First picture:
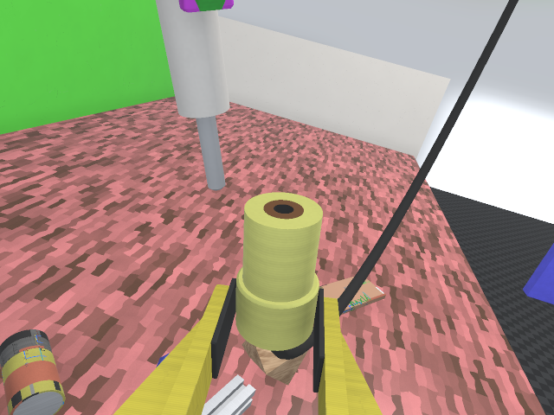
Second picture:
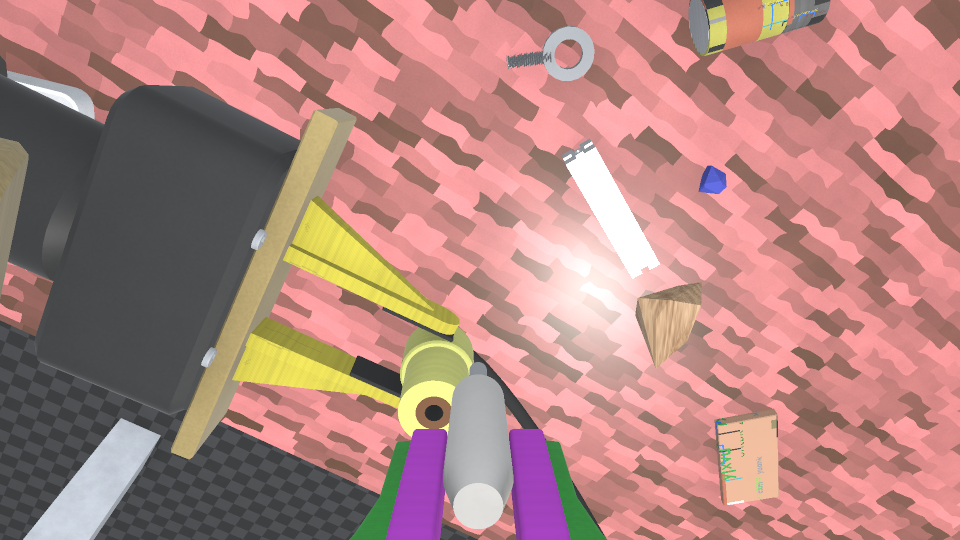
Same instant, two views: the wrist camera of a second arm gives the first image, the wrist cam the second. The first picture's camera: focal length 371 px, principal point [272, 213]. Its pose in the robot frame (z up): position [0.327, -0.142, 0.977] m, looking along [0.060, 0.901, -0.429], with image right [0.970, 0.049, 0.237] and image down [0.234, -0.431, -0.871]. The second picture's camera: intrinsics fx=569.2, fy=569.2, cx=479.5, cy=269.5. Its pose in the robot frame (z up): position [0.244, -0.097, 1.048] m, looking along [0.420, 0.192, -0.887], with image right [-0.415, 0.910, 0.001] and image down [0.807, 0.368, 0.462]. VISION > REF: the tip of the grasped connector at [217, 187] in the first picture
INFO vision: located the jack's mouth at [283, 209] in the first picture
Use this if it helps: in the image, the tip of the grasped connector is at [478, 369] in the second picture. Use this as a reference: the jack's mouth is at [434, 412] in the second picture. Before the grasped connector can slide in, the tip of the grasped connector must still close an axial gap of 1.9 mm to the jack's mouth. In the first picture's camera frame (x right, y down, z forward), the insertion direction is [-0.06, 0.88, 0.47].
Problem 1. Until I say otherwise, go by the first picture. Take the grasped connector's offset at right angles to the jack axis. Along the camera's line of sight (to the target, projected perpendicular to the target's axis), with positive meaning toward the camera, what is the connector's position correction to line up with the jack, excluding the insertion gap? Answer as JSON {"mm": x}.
{"mm": 6.0}
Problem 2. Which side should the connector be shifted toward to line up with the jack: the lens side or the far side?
the lens side
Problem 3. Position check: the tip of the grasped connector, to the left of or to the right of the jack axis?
left
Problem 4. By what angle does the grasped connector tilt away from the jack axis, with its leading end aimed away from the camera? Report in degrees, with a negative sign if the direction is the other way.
+4.2
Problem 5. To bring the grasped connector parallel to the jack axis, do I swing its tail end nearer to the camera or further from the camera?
further
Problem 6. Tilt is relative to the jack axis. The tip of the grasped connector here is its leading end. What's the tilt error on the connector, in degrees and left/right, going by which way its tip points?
7.1° right
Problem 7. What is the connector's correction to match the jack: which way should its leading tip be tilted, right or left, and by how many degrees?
Left, 7.1 degrees
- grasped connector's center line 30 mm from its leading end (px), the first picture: [193, 45]
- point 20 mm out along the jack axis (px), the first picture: [291, 117]
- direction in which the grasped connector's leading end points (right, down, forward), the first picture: [0.06, 0.84, 0.54]
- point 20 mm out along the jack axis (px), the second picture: [429, 464]
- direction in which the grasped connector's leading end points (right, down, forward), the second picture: [0.00, -0.16, 0.99]
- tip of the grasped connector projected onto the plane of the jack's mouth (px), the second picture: [477, 365]
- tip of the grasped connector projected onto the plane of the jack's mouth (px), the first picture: [217, 194]
